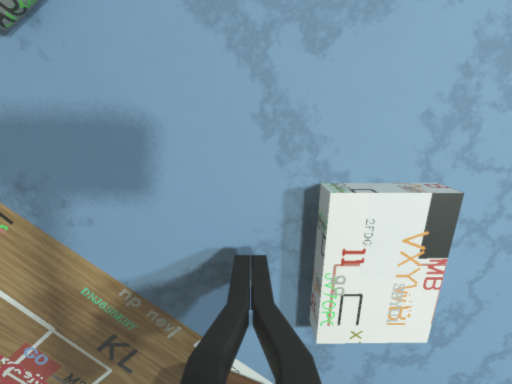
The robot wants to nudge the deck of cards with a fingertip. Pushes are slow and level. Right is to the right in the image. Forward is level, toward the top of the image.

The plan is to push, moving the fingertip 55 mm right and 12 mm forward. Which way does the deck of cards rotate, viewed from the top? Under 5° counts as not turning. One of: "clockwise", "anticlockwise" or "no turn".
clockwise

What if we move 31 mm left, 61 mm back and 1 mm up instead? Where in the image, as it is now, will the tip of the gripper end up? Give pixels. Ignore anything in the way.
[198, 360]
